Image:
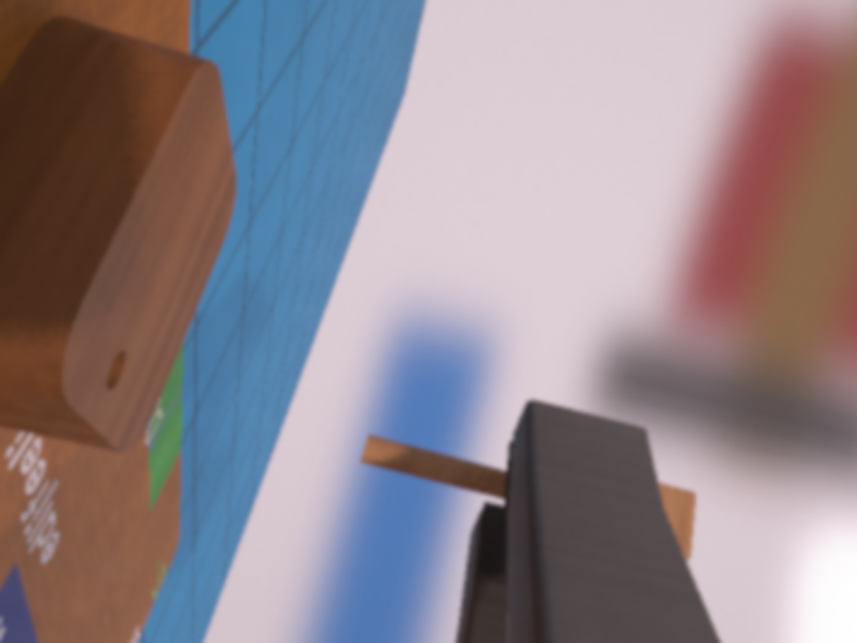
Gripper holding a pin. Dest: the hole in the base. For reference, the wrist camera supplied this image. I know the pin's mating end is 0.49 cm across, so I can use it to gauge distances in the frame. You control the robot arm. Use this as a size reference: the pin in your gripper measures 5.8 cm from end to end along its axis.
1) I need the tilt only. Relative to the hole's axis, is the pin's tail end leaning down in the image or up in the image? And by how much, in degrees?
down, 2.0°
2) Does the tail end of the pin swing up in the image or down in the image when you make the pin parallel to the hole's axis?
up
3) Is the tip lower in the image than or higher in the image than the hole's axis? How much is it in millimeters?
lower, 3.4 mm
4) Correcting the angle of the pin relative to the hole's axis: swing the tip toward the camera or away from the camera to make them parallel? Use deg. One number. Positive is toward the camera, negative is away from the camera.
0.4
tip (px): [364, 448]
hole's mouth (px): [116, 370]
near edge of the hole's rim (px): [110, 368]
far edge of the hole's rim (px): [122, 372]
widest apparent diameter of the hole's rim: 42 px
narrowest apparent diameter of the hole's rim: 13 px
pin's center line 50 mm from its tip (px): [637, 519]
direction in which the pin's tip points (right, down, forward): [-0.94, -0.29, -0.17]
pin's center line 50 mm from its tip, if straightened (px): [638, 509]
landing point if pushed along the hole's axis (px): [109, 391]
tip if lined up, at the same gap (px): [369, 428]
